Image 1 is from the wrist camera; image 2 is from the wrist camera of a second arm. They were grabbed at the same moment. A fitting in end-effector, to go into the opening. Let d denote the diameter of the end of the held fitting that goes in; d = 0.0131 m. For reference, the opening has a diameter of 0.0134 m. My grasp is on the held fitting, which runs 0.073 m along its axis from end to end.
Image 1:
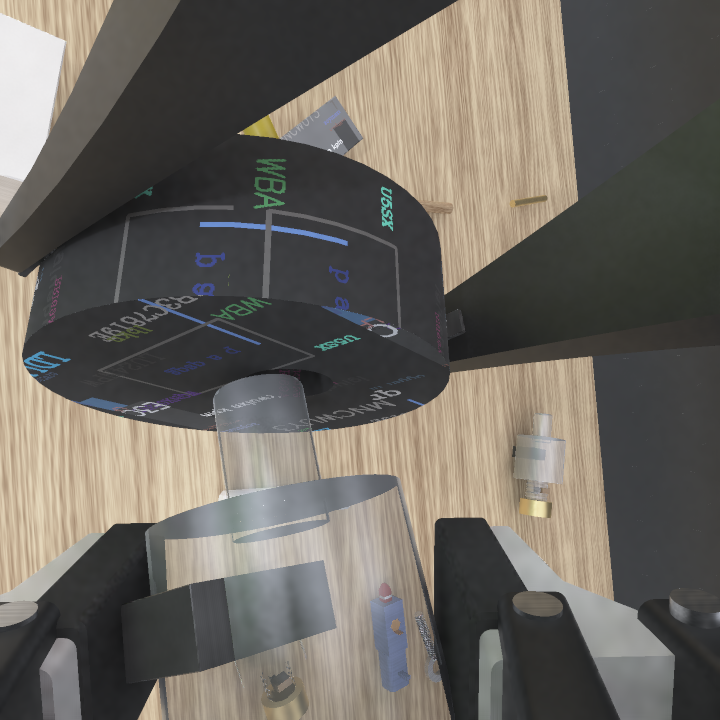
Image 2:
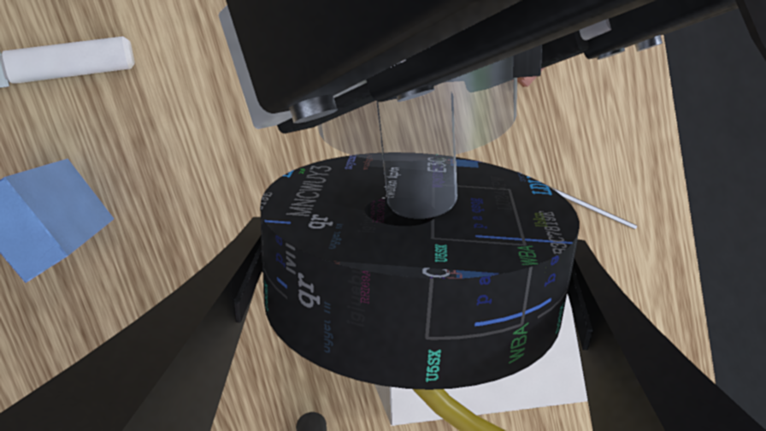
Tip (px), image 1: (257,390)
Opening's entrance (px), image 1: (288,383)
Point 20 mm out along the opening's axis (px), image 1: (285,521)
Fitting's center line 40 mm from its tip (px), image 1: (309,693)
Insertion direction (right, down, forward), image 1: [-0.02, -0.94, 0.35]
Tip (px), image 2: (422,200)
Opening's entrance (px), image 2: (400,211)
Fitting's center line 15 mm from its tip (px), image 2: (416,127)
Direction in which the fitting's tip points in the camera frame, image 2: [0.10, 0.83, 0.54]
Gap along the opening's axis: 1.4 mm
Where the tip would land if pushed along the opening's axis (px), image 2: (421,207)
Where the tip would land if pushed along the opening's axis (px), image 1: (258,381)
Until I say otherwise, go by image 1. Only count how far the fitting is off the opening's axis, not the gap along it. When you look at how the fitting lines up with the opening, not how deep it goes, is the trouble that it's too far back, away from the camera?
No
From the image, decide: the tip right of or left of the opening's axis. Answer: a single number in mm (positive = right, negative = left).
-4.5
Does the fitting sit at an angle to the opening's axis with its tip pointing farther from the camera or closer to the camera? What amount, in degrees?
Farther, 2 degrees
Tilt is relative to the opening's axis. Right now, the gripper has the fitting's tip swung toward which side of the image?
Left
